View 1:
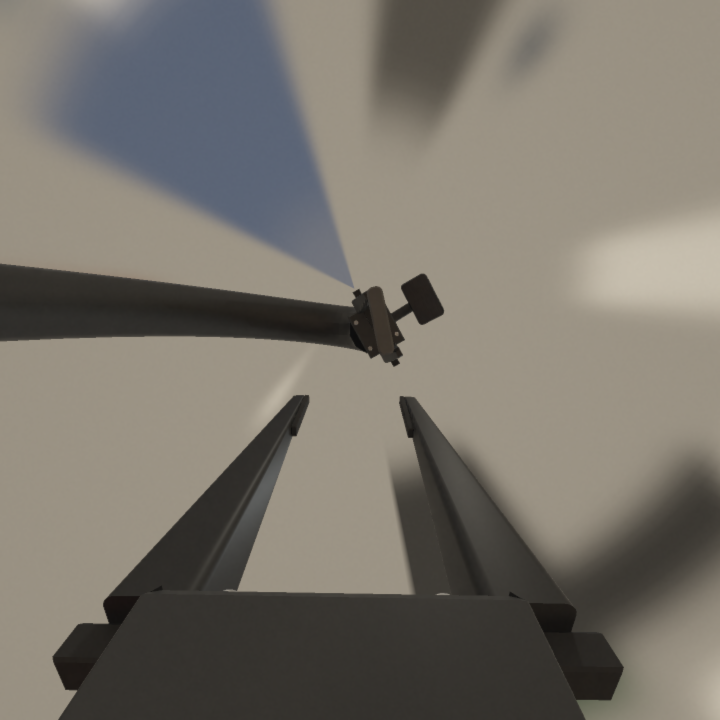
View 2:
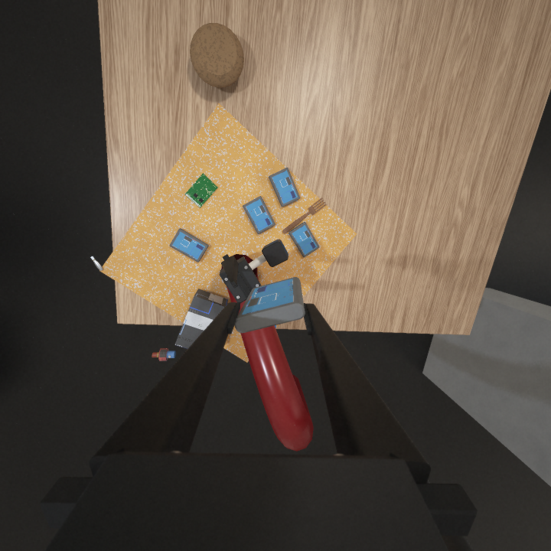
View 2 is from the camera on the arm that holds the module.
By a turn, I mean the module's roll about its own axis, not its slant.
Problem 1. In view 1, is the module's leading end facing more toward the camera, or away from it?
Toward
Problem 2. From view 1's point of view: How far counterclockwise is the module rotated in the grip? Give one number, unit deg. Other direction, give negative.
-17
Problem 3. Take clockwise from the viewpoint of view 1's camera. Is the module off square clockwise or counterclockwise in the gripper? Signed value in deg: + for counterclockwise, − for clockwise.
-17
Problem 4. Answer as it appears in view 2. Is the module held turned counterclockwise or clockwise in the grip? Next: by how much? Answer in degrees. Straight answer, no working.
17° counterclockwise
